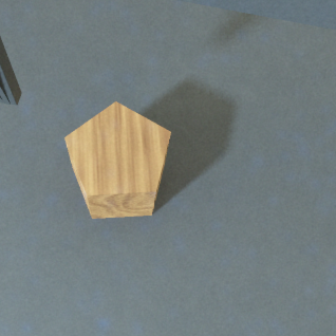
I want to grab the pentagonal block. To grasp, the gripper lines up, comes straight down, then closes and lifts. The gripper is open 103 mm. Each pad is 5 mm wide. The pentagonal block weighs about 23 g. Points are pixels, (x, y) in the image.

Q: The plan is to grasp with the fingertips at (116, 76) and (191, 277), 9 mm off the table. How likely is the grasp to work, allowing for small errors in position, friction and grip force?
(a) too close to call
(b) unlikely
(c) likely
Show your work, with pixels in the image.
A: Way in: clear.
The fingers overlap it by 22 mm from their tips.
They only catch its edge, so the first finger pushes it aside.
Answer: b
